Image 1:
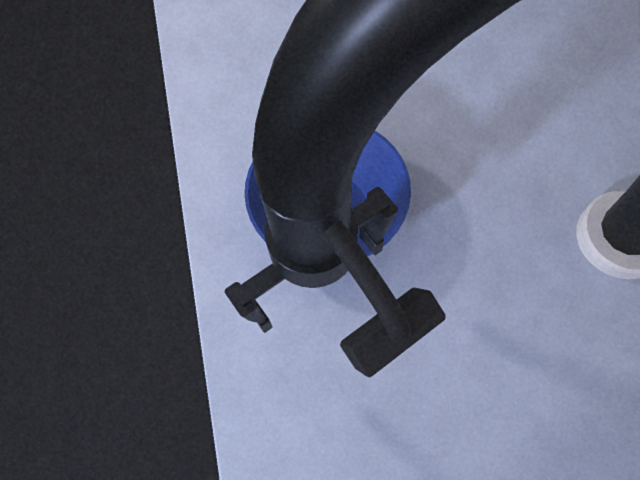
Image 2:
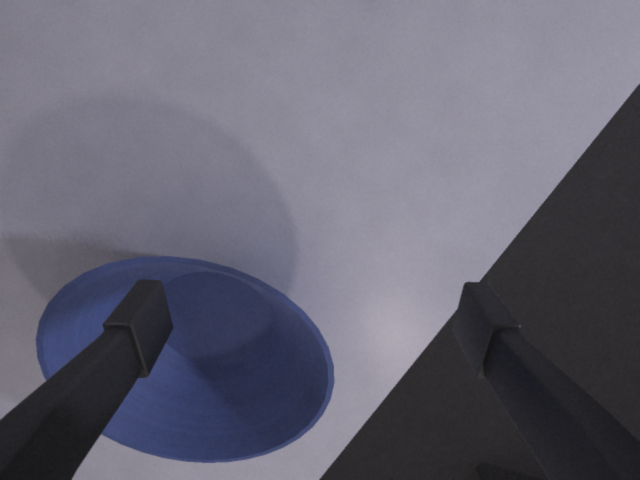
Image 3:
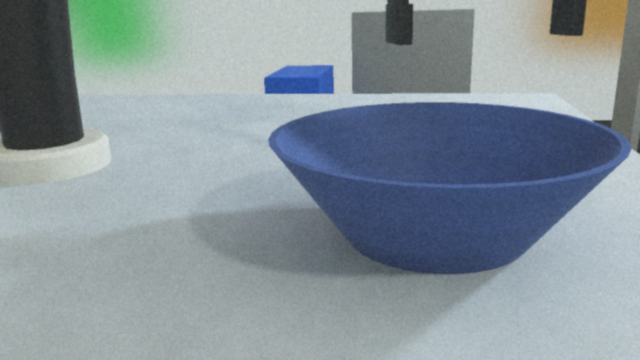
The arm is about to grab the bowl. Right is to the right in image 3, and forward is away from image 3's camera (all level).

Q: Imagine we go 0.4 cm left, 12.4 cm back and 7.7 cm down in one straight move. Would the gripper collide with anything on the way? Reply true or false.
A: true
